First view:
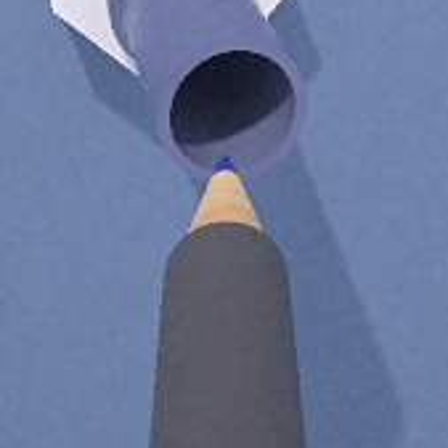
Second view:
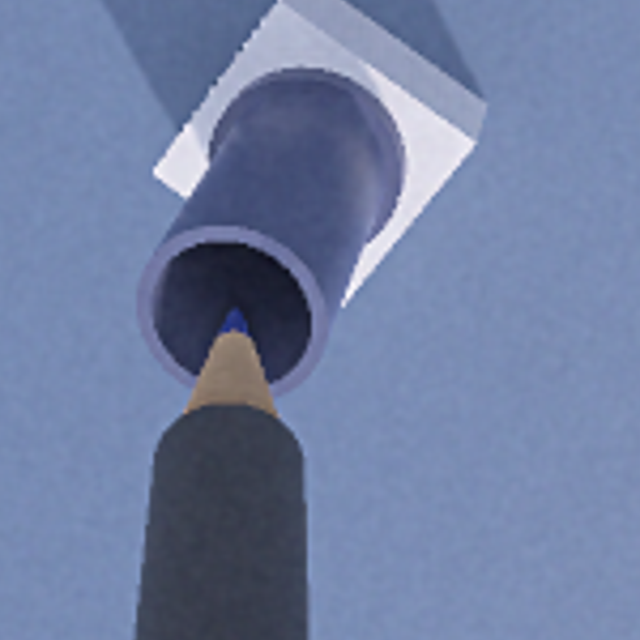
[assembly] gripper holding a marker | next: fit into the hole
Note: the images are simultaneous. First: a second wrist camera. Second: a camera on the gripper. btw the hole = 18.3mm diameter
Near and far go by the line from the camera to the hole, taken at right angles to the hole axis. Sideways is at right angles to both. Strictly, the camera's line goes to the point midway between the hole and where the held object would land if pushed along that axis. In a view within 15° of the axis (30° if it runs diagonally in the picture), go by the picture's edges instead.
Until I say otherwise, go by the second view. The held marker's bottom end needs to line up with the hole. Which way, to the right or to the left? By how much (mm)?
Left, 0.4 mm
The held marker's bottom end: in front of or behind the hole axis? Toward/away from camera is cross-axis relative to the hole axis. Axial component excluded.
In front
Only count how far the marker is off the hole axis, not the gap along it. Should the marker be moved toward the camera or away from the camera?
away from the camera
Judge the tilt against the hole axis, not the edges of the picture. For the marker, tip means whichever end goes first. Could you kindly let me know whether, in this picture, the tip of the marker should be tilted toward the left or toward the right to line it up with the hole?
The tip should be tilted toward the right.
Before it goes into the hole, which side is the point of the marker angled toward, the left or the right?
It's angled toward the left.
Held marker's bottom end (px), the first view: (225, 160)
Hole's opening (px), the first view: (233, 111)
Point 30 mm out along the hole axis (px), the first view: (289, 230)
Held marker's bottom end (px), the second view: (235, 315)
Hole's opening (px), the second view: (230, 315)
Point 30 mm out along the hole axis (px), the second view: (157, 461)
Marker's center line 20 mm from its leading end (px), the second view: (231, 417)
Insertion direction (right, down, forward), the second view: [0.25, -0.31, 0.92]
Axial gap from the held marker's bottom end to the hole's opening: 6.7 mm
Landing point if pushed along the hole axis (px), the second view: (249, 287)
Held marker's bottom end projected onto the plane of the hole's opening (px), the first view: (215, 136)
